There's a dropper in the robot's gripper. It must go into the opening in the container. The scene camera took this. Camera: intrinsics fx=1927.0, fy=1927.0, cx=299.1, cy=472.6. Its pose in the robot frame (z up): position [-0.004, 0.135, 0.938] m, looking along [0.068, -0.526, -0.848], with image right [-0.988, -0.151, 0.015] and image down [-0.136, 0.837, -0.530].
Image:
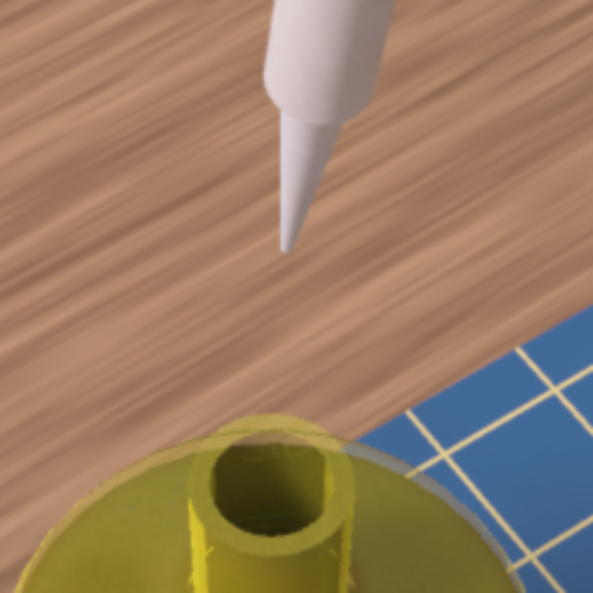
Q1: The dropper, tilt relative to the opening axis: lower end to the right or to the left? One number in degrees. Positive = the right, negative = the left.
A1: -6
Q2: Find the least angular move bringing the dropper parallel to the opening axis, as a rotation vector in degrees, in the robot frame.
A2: [5, 6, 0]
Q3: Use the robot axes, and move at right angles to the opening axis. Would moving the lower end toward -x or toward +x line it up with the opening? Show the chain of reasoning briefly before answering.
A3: Move to the right ≈ -1.2 mm, along [-0.99, -0.15, 0.00]
Move further from the camera ≈ 0.9 mm, along [0.15, -0.99, 0.00]
x: -1.2 × -0.99 + 0.9 × 0.15 = 1.3 mm
So: +x
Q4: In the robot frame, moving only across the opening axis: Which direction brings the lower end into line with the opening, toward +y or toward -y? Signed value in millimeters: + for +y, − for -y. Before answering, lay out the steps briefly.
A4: Move to the right ≈ -1.2 mm, along [-0.99, -0.15, 0.00]
Move further from the camera ≈ 0.9 mm, along [0.15, -0.99, 0.00]
y: -1.2 × -0.15 + 0.9 × -0.99 = -0.7 mm
So: -0.7
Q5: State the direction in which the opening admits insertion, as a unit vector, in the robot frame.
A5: [0.00, 0.00, -1.00]
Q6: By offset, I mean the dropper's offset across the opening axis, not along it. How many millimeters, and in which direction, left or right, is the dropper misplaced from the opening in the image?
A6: 1.2 mm, right
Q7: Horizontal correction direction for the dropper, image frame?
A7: left
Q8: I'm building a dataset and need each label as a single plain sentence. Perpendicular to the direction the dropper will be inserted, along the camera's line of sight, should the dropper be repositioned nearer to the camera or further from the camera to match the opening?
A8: It should be repositioned further from the camera.
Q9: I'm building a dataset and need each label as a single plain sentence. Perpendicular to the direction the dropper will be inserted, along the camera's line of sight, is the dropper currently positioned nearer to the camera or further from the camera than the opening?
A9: It is positioned nearer to the camera.
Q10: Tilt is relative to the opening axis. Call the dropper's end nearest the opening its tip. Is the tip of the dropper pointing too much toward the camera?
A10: No
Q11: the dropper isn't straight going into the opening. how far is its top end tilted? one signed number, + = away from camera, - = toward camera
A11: -6°
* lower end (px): (286, 247)
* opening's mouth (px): (271, 483)
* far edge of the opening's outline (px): (272, 431)
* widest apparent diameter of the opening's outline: 124 px
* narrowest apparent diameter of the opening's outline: 105 px
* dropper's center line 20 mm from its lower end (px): (314, 106)
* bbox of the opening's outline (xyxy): [209, 431, 333, 536]
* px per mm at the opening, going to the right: 9.5
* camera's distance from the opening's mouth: 20.2 cm
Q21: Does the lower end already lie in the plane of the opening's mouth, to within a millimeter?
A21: no
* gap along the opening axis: 40.4 mm
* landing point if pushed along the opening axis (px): (283, 490)
